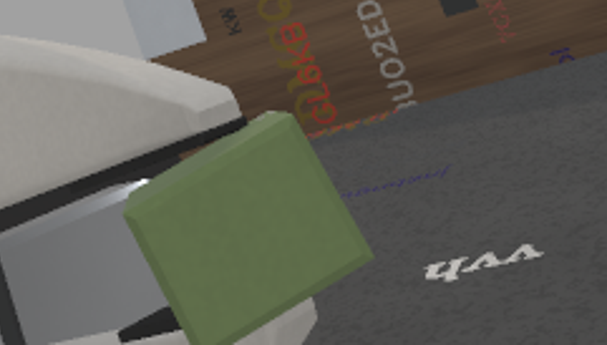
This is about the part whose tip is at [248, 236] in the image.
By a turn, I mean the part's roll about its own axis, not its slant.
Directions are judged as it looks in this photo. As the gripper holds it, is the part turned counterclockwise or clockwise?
counterclockwise

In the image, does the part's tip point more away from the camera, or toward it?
toward
